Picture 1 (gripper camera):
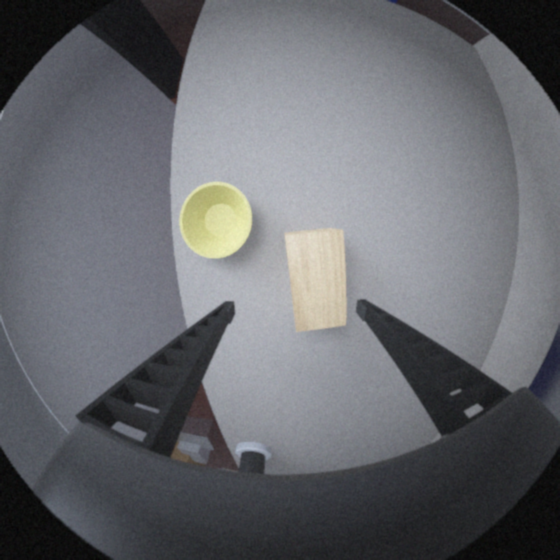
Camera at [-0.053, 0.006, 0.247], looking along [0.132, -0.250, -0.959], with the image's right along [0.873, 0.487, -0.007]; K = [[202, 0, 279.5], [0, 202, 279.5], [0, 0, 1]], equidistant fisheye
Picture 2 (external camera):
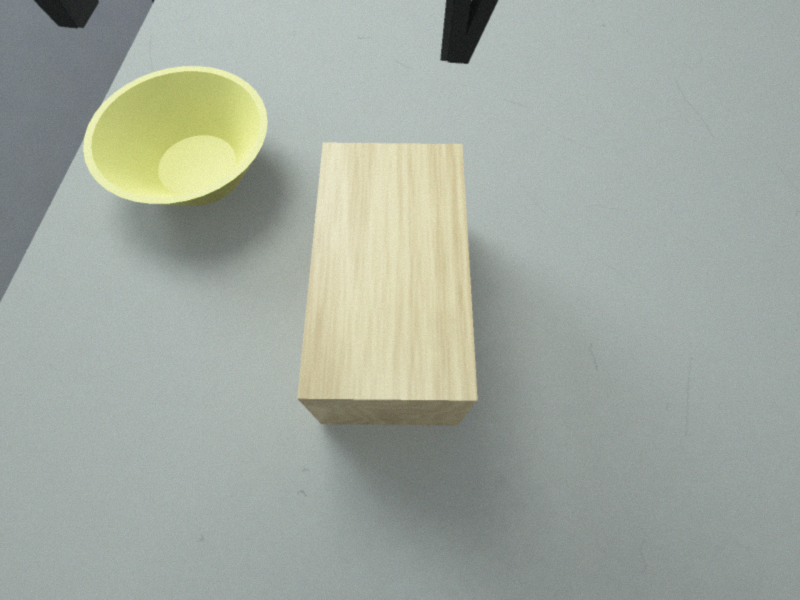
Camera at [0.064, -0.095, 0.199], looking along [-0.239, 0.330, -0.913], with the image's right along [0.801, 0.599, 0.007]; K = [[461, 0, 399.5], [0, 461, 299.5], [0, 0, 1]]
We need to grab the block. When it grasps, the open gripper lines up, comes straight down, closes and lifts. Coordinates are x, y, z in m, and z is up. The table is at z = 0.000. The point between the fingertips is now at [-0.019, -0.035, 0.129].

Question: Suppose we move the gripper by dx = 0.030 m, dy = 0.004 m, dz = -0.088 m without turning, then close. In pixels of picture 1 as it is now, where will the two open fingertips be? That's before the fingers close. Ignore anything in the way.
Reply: [279, 283] and [351, 282]

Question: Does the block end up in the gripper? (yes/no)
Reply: yes
